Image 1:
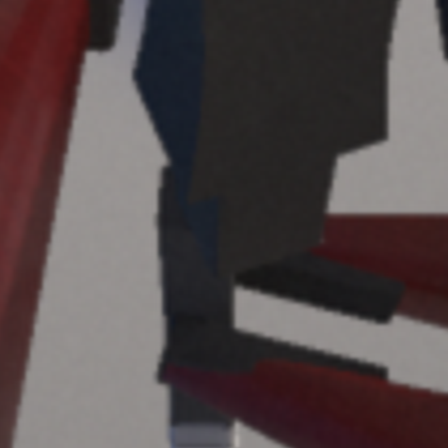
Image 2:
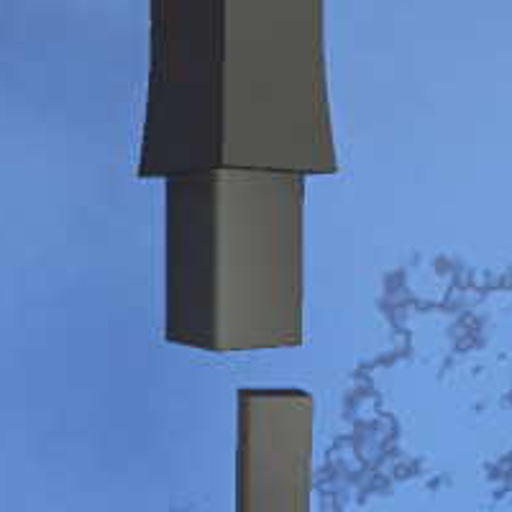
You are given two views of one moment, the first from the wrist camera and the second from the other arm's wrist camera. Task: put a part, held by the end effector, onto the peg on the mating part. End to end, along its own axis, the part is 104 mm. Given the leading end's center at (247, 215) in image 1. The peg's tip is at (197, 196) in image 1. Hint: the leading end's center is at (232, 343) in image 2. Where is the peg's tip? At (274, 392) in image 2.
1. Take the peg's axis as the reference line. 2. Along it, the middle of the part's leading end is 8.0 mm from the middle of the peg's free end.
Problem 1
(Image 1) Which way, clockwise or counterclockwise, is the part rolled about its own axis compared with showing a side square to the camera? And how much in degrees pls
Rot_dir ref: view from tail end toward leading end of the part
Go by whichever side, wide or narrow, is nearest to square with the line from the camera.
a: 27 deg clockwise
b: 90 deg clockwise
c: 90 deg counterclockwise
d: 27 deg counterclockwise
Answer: d

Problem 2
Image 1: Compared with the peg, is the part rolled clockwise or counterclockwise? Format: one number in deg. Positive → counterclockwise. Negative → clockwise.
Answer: 24

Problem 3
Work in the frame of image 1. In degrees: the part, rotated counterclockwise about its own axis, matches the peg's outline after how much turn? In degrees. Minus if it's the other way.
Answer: -24

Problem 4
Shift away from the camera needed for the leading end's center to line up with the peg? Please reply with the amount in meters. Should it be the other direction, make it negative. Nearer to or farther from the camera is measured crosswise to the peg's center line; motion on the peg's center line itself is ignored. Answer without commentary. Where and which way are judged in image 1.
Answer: 0.008

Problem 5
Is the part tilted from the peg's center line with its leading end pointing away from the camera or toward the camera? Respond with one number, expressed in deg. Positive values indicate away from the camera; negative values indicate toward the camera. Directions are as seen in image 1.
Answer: 1
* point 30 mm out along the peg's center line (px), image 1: (193, 61)
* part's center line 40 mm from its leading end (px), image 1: (267, 22)
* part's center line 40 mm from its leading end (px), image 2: (233, 63)
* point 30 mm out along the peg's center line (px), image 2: (278, 195)
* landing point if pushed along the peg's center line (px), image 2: (231, 398)
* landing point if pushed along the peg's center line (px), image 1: (246, 247)
